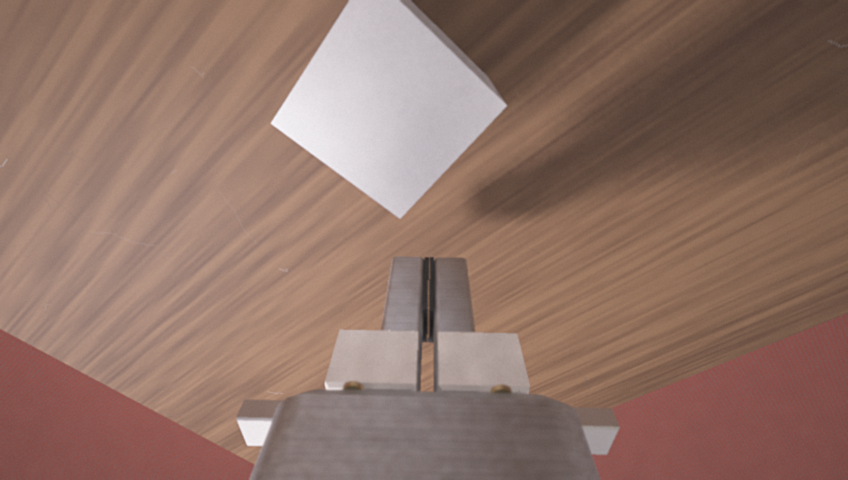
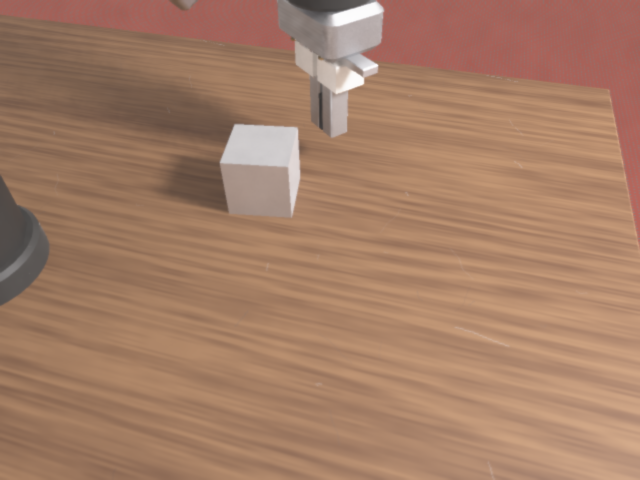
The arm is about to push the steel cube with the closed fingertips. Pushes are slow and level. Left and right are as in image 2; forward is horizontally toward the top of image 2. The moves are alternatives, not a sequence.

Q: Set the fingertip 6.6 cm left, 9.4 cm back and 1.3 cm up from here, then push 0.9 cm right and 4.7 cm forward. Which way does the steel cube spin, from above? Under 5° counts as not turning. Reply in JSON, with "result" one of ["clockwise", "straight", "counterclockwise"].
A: {"result": "clockwise"}

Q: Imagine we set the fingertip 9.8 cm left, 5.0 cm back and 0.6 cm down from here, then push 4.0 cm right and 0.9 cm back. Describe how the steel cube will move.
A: It slides, and turns counterclockwise by about 40° (seen from above).

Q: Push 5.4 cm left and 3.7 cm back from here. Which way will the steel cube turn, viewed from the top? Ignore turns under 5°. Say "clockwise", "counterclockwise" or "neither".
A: counterclockwise
